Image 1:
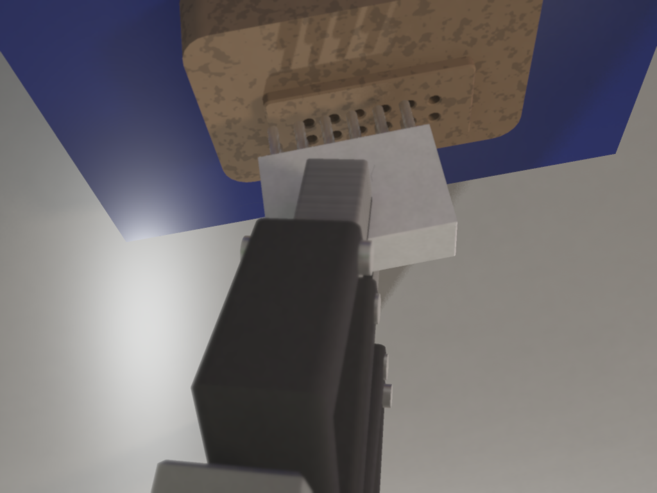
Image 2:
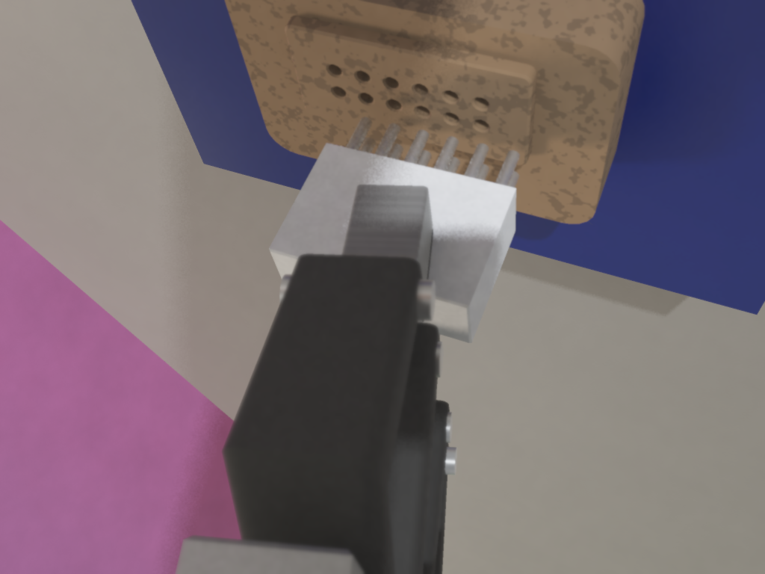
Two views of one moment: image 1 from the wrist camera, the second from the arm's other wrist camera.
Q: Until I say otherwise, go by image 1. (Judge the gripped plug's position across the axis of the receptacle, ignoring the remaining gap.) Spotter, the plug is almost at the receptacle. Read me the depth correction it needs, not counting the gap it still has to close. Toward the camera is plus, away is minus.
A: -5.7 mm
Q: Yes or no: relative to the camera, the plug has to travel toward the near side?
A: No
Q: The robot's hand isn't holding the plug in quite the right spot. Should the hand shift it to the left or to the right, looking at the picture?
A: It should shift it to the right.
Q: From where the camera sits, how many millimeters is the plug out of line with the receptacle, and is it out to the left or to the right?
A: 6.5 mm, to the left
